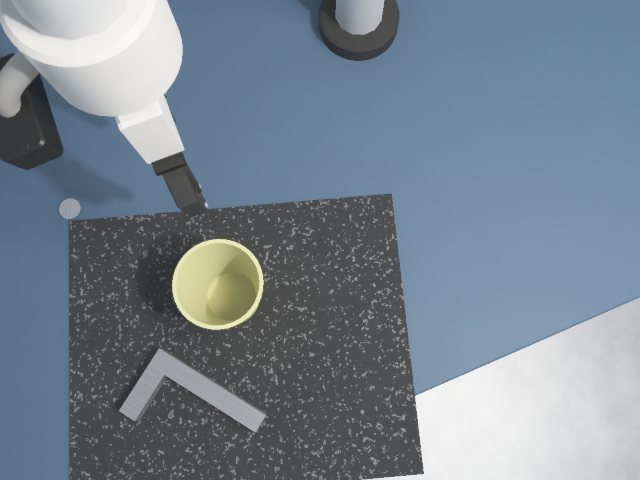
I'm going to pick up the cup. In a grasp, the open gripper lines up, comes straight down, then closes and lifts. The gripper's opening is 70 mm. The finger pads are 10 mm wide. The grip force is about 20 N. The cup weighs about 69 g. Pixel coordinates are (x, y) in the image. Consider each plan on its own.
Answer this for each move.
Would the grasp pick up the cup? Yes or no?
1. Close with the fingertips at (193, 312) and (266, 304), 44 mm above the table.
No
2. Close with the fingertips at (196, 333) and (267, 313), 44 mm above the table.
No
